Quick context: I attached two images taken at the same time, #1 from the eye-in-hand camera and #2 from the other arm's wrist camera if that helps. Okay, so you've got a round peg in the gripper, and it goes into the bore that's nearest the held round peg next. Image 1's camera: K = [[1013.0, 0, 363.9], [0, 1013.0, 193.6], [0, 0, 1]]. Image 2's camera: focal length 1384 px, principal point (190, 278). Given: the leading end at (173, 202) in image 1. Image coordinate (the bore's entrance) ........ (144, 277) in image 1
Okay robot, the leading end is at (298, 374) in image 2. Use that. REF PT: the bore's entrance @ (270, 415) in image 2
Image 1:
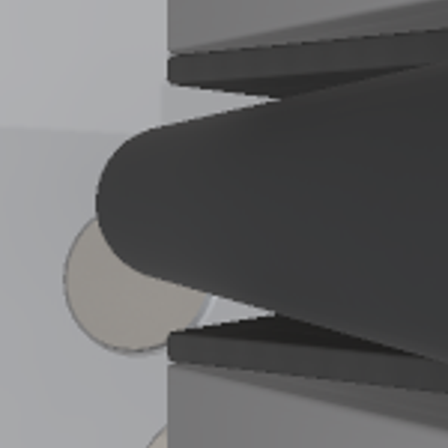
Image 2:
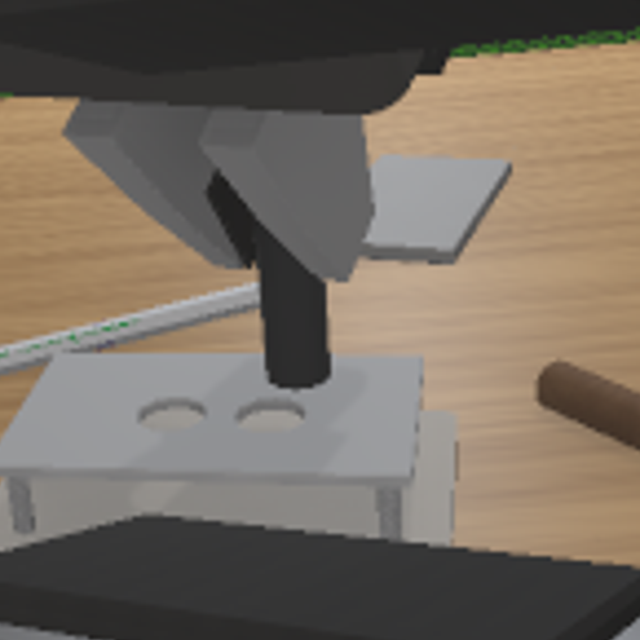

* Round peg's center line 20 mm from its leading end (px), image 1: (244, 204)
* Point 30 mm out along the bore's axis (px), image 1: (235, 304)
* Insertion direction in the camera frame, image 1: [-0.44, 0.00, 0.90]
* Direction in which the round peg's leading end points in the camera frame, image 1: [-0.44, 0.00, 0.90]
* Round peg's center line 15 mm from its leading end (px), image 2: (294, 314)
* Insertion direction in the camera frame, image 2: [0.09, 0.92, 0.38]
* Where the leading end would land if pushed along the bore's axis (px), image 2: (301, 420)
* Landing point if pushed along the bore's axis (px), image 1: (143, 202)
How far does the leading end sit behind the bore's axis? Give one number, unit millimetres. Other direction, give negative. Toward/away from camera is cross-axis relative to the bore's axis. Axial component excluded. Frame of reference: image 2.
-3.6
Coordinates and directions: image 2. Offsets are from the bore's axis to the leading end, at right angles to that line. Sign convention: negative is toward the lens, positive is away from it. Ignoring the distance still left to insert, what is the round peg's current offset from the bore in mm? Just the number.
-3.6
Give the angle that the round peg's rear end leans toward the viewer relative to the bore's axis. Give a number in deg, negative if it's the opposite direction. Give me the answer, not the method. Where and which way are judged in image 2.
+0.2
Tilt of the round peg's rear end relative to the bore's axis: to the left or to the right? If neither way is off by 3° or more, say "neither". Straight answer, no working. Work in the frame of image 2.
neither
